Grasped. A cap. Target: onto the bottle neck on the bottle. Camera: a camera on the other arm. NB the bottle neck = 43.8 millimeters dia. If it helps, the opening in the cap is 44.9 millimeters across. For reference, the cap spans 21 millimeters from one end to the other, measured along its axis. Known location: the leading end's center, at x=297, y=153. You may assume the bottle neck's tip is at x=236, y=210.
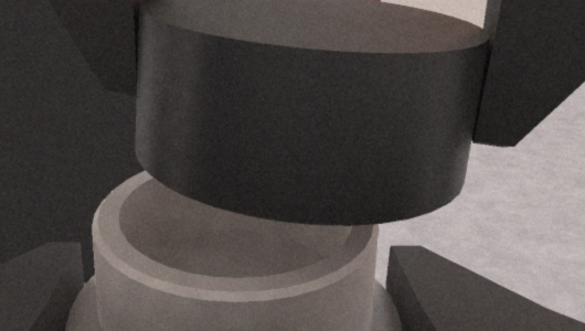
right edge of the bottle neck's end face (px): x=372, y=215
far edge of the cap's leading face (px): x=293, y=107
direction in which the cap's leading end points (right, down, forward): [-0.07, 0.96, 0.27]
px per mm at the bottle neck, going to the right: 6.4
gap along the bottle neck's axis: 0.010 m
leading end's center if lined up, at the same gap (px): x=236, y=151
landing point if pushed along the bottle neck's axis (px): x=295, y=212
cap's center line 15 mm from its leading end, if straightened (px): x=301, y=57
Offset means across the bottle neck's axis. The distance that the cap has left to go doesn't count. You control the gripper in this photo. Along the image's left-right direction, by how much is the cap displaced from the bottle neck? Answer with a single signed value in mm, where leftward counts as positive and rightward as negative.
-9 mm
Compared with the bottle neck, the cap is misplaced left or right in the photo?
Right
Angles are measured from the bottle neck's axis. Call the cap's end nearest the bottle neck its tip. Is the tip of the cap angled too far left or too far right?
Too far left
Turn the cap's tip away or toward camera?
away
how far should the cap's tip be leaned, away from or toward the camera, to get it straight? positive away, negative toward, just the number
+4°
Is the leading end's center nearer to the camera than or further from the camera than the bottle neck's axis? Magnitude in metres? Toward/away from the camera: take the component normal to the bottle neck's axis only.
0.000 m
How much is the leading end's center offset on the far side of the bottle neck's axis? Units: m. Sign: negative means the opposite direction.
0.000
